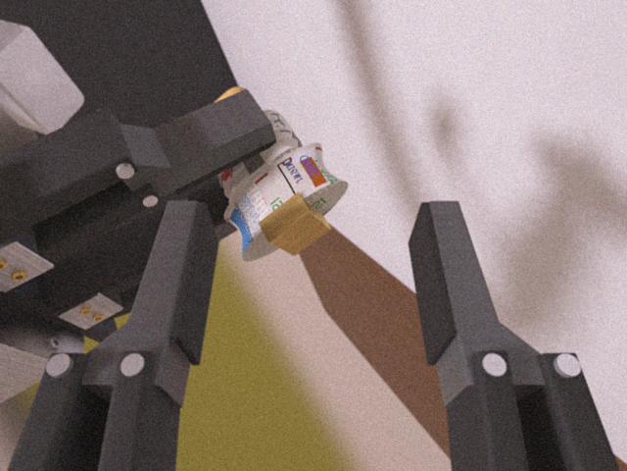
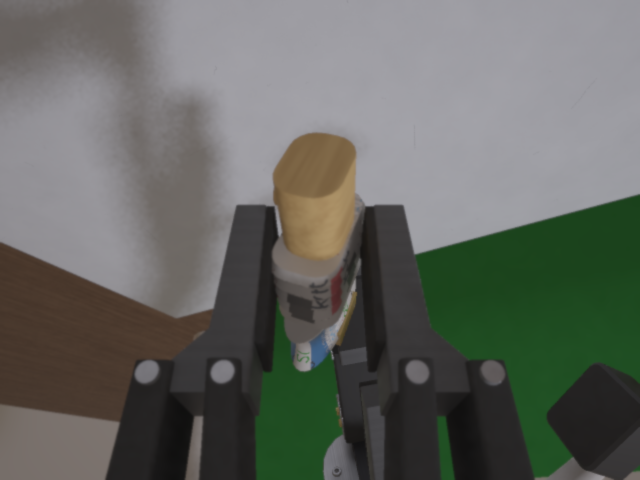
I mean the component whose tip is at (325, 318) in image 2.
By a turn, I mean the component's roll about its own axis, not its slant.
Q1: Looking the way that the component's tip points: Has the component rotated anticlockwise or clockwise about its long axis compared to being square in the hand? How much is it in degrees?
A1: 20° clockwise
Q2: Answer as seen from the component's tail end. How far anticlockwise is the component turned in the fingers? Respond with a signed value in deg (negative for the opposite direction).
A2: -20
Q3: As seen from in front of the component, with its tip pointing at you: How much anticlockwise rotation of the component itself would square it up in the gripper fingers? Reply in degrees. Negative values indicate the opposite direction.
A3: -20
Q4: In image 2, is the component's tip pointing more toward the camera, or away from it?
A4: Away
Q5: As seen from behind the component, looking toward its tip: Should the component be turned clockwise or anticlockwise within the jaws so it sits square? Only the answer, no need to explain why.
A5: Anticlockwise
